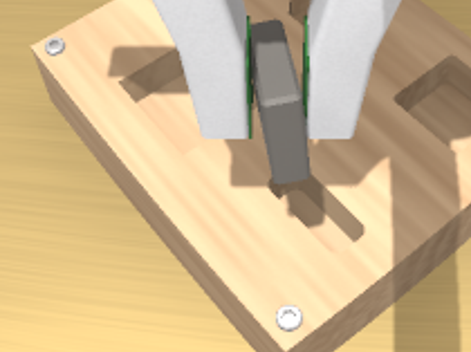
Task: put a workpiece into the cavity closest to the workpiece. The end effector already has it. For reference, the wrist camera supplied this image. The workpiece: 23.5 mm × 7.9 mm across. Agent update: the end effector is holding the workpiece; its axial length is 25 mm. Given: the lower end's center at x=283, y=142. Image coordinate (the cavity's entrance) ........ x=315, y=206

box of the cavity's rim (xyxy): [268, 163, 364, 252]
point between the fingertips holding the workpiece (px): x=277, y=114
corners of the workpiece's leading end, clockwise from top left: x=261, y=108, x=288, y=103, x=307, y=178, x=277, y=184
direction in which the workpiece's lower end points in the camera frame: [0.14, 0.76, 0.64]
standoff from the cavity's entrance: 23.7 mm
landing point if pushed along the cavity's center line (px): x=285, y=199
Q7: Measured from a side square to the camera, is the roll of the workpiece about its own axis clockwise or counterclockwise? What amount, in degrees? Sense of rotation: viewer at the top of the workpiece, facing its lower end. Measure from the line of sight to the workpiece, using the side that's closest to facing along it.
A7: 4° counterclockwise
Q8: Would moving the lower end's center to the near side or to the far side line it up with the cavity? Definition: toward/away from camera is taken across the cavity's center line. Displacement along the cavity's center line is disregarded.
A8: near side
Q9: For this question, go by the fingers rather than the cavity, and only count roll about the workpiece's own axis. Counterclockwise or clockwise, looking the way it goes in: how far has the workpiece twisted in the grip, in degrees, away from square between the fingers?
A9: counterclockwise, 10 degrees
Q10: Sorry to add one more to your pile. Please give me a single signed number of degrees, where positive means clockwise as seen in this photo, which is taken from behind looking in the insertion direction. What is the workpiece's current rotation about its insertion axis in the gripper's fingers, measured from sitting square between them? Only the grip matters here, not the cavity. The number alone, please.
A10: -10
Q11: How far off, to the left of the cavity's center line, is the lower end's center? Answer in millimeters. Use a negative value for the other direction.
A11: 7.0
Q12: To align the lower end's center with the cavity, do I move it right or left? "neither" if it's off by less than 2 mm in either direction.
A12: right
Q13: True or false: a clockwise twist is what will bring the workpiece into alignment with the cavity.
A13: False
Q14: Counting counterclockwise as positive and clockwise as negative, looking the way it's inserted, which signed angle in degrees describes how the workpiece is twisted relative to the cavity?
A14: -29°
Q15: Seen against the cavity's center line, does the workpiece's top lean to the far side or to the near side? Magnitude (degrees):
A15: 6° to the far side
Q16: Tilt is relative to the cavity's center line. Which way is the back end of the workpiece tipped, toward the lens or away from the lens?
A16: Away from the lens
